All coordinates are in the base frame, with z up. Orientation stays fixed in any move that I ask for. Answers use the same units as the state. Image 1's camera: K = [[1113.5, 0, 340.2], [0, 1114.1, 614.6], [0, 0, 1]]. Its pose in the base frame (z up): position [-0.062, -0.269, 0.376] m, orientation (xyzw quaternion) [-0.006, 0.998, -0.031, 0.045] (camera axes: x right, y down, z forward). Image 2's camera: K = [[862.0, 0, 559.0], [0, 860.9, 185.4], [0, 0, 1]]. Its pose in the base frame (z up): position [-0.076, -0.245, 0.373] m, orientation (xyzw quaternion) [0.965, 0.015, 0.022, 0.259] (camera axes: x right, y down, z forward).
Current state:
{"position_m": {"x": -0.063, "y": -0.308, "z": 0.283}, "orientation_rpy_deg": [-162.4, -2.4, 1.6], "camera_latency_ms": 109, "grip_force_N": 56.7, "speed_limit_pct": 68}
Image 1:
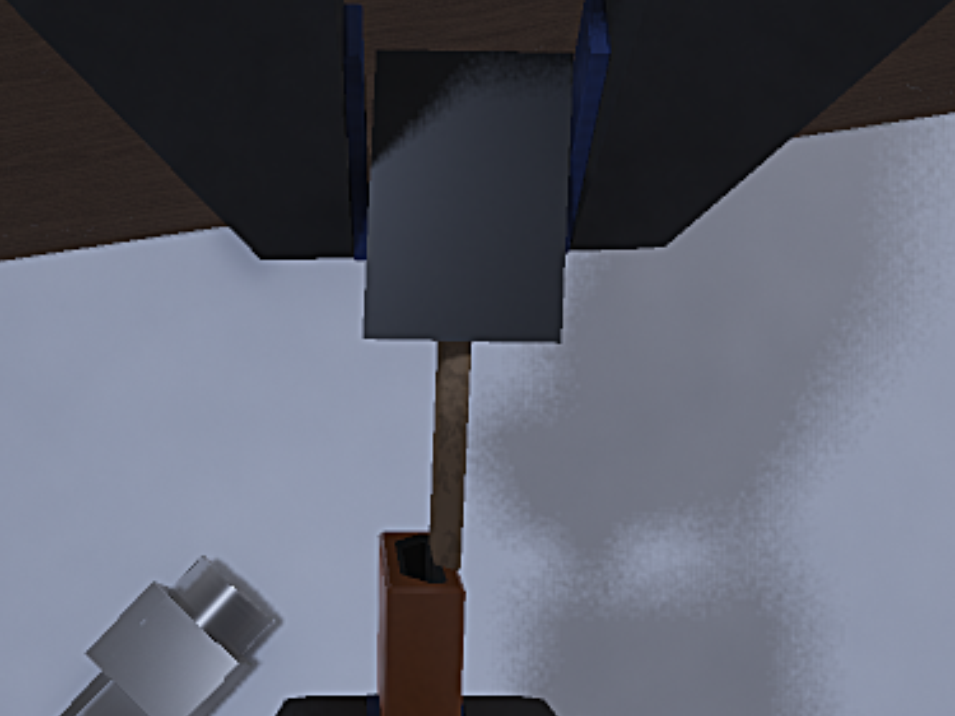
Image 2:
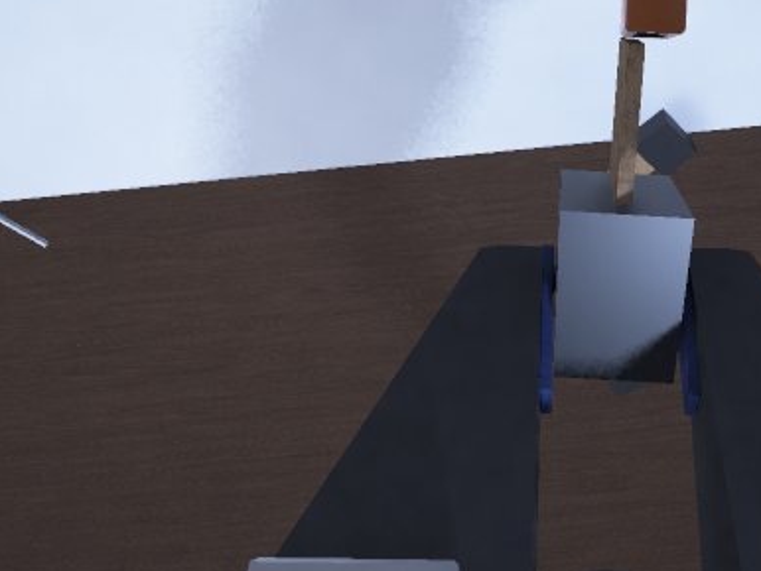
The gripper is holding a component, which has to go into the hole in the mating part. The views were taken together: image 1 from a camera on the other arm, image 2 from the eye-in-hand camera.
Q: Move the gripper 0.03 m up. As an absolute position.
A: {"x": -0.063, "y": -0.308, "z": 0.313}
